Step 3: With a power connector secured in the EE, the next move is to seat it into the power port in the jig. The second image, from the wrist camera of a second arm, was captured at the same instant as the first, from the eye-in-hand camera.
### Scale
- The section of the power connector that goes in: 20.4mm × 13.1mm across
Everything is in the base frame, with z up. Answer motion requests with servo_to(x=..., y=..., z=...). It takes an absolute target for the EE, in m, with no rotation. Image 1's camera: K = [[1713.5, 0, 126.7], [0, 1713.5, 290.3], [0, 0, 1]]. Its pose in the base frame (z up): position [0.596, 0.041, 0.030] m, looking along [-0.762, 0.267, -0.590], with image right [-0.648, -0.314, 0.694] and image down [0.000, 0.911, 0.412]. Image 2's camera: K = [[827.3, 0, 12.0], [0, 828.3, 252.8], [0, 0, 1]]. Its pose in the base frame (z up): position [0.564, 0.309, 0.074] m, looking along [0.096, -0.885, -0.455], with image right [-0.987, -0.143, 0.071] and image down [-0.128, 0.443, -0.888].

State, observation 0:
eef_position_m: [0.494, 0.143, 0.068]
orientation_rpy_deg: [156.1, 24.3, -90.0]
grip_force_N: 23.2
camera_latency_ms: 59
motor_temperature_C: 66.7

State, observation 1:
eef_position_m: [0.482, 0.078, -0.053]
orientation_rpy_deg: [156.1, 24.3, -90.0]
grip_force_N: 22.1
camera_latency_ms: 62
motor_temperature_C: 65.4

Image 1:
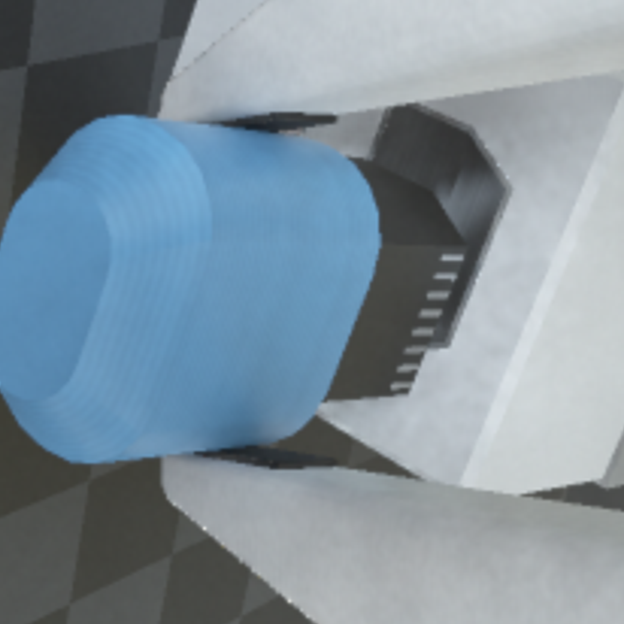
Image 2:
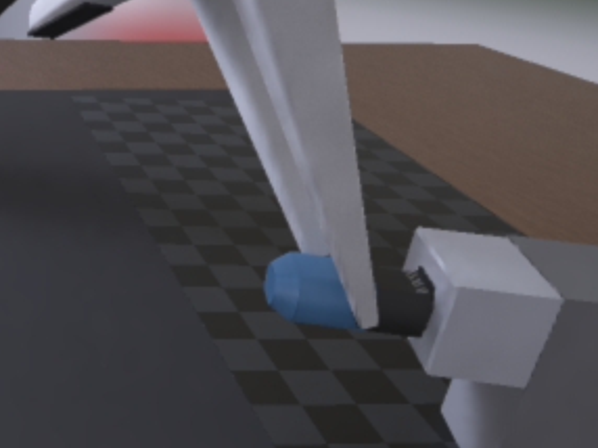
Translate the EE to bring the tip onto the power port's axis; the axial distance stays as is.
servo_to(x=0.482, y=0.073, z=-0.053)

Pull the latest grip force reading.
22.1 N

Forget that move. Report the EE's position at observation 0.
[0.494, 0.143, 0.068]
